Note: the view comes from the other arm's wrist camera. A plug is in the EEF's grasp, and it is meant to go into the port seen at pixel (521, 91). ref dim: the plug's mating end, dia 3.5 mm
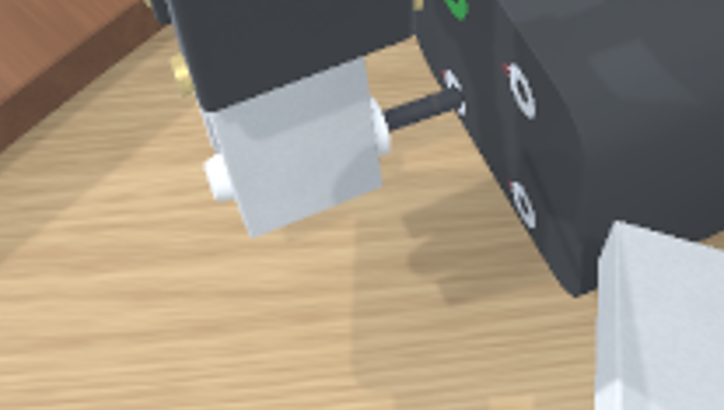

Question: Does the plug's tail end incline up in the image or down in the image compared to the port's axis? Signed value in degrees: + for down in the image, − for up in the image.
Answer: -2.1

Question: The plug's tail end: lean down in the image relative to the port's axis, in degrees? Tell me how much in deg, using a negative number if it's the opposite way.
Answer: -2.1

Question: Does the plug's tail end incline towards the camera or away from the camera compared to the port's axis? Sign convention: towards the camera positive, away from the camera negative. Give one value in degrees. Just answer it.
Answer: 3.0

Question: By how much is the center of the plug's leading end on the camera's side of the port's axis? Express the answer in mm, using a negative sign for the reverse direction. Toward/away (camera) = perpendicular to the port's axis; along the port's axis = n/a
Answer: -12.5

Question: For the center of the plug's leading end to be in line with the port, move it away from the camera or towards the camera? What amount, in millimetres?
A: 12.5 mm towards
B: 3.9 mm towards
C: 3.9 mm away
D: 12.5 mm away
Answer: A
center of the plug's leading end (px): (460, 96)
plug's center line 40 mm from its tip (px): (220, 178)
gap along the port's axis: 6.0 mm
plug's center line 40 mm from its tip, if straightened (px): (223, 188)
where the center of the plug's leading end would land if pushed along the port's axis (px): (495, 82)
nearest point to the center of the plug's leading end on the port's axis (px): (485, 105)
